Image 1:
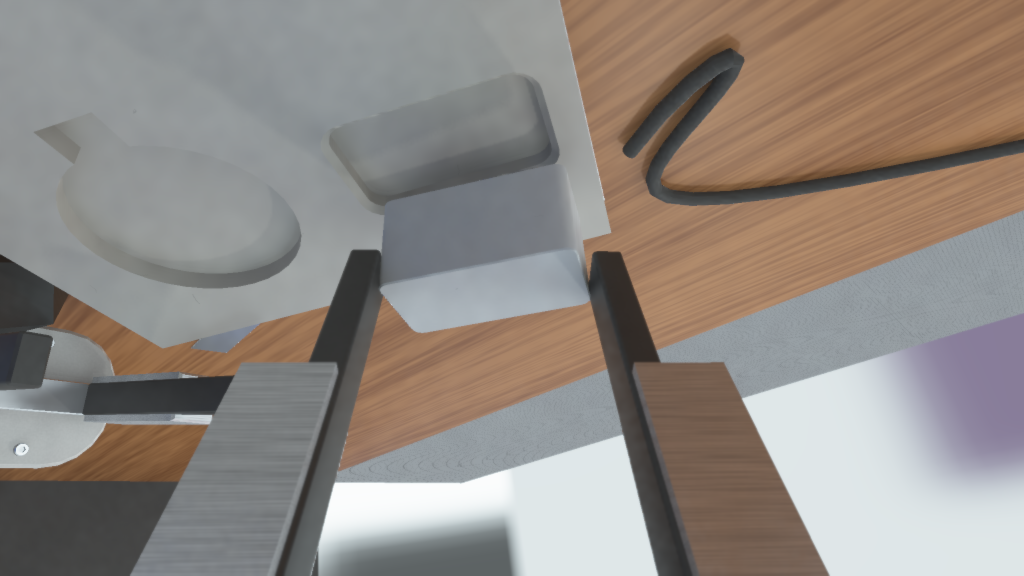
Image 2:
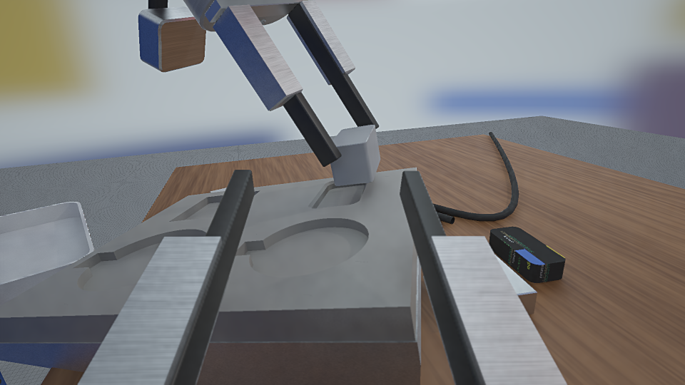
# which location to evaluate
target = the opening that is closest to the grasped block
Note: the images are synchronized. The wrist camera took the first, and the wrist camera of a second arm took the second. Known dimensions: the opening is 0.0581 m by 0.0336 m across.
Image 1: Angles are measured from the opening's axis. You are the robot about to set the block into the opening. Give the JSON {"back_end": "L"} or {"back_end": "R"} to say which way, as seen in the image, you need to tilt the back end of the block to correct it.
{"back_end": "R"}

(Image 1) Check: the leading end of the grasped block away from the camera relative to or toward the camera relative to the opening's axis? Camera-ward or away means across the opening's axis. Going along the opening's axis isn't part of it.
Away

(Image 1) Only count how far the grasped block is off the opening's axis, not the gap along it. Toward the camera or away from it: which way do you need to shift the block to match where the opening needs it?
Toward

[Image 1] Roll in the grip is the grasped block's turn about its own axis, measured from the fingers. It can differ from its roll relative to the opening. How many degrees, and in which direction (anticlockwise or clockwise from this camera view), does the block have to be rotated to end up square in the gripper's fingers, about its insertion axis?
17°, clockwise

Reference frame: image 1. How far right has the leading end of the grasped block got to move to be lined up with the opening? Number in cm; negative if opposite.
-0.99

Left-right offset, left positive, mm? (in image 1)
-9.9 mm
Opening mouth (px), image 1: (444, 151)
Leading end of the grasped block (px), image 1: (484, 212)
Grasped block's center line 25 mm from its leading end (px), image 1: (487, 285)
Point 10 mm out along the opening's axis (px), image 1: (446, 177)
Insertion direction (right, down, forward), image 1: [-0.11, -0.83, 0.55]
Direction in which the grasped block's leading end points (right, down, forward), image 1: [-0.05, -0.84, 0.54]
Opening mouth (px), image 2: (340, 191)
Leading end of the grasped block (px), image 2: (359, 171)
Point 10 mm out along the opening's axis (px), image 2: (338, 178)
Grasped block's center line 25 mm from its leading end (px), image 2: (353, 139)
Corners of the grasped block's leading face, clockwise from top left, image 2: (348, 162), (381, 158), (372, 182), (334, 186)
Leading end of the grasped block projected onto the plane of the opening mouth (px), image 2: (362, 186)
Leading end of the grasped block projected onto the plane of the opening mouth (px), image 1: (481, 182)

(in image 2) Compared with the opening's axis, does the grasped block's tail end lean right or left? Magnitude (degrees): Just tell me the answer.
Left, 1 degree
